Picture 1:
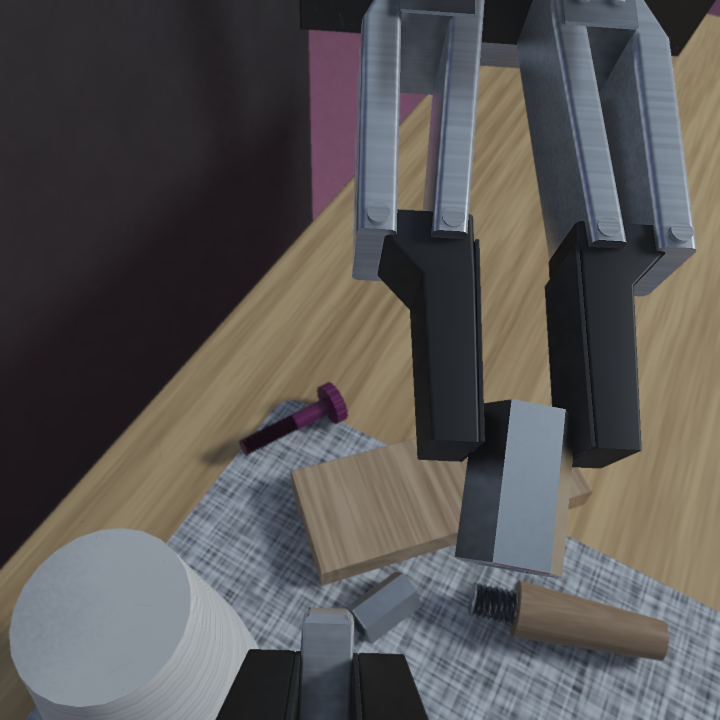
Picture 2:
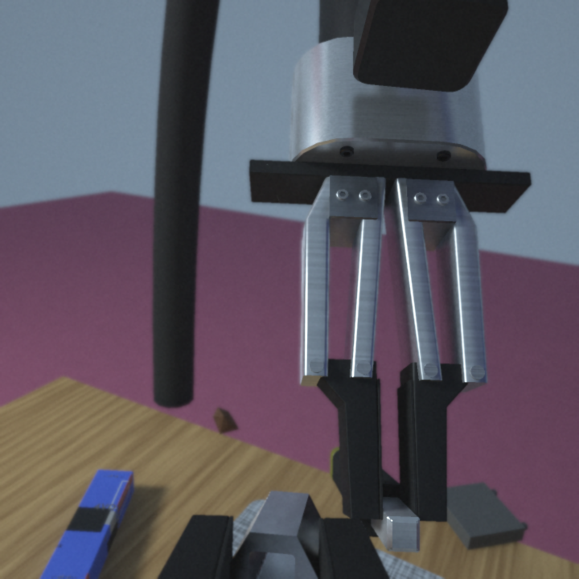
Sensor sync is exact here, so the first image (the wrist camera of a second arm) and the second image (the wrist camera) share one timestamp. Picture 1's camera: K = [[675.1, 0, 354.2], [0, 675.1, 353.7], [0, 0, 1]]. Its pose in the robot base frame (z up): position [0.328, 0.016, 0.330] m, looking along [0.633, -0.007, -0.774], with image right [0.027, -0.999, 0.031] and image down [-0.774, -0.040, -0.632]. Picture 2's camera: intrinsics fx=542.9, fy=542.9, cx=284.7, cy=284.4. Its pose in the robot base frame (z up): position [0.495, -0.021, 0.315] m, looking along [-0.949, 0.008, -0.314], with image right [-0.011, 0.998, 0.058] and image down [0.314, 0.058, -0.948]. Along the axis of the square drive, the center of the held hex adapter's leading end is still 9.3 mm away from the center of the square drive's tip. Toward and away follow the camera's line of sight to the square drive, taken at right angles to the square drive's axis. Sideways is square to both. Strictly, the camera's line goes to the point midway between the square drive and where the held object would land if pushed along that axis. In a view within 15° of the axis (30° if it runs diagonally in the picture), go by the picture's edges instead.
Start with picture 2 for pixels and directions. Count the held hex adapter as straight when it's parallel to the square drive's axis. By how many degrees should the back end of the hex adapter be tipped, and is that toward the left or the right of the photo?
10°, toward the right.

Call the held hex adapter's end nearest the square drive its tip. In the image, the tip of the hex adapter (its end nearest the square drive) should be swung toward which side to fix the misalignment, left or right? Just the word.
left

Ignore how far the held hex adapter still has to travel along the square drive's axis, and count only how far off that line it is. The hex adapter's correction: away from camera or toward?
Away from the camera.

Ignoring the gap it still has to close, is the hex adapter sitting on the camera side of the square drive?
Yes

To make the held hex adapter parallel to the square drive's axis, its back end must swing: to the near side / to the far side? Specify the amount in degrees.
1° to the near side

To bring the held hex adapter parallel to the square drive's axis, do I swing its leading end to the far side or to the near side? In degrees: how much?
1° to the far side
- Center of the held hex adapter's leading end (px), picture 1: (508, 568)
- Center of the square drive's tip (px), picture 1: (328, 611)
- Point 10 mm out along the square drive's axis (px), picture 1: (331, 556)
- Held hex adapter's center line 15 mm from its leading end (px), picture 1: (517, 488)
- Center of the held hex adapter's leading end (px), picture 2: (289, 525)
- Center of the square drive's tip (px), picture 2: (404, 535)
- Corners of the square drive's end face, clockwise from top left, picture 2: (390, 520), (418, 521), (418, 550), (390, 549)
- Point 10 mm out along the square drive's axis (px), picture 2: (413, 546)
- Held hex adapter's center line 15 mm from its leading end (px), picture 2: (281, 548)
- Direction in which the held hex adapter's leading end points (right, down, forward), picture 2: [0.13, 0.07, 0.99]
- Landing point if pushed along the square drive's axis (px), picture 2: (288, 516)
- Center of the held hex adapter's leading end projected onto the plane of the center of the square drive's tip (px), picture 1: (508, 621)

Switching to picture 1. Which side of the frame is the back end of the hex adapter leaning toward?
Right

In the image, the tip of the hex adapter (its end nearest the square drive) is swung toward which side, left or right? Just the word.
left

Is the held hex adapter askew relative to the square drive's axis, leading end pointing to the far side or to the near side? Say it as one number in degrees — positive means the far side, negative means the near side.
-7

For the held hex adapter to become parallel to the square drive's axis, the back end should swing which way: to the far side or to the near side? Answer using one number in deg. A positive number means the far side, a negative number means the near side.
-7
